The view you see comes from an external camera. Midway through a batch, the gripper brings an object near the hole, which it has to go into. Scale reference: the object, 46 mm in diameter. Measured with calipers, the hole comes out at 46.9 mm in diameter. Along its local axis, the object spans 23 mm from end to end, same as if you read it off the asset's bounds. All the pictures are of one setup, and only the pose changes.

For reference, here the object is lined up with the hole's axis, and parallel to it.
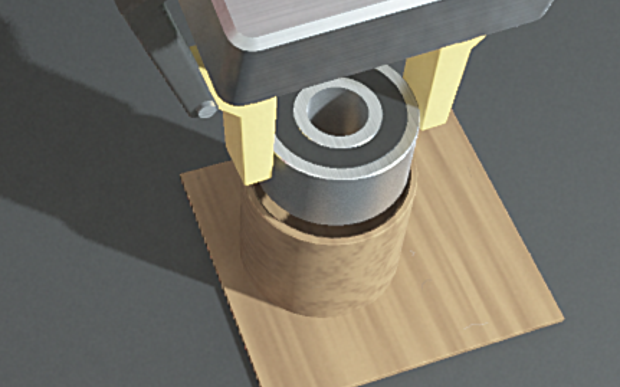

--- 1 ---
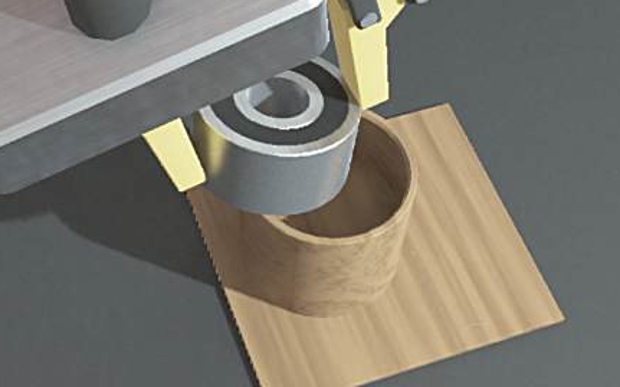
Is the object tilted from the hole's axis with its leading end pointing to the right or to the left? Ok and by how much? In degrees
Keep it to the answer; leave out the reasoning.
left, 3 degrees
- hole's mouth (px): x=330, y=169
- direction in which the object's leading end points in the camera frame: [-0.13, 0.67, 0.73]

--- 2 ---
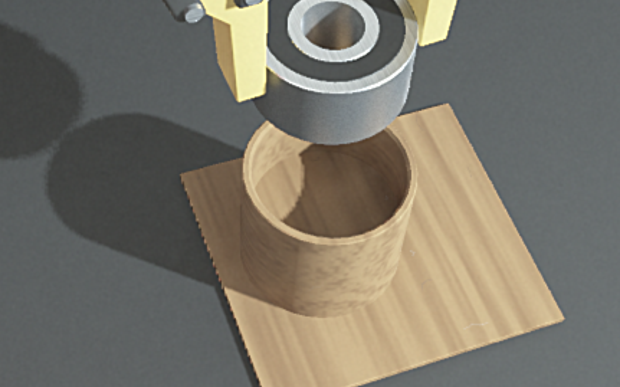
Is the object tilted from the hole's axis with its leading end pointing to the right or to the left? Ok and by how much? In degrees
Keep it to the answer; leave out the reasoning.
right, 1 degree
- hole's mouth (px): x=330, y=169
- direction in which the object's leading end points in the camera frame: [-0.04, 0.52, 0.85]

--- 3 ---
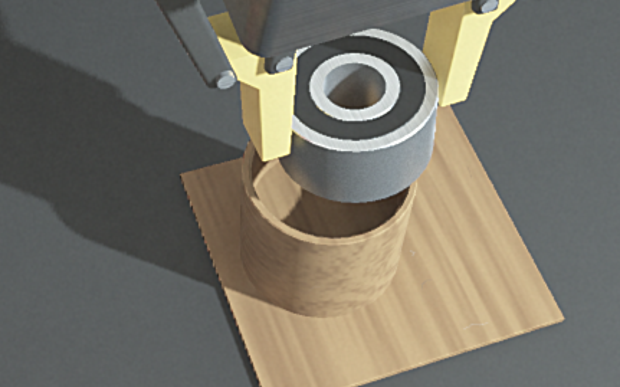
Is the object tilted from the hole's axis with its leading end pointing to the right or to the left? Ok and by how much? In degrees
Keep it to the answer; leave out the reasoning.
right, 5 degrees
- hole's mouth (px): x=330, y=169
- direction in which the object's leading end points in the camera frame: [0.02, 0.57, 0.82]
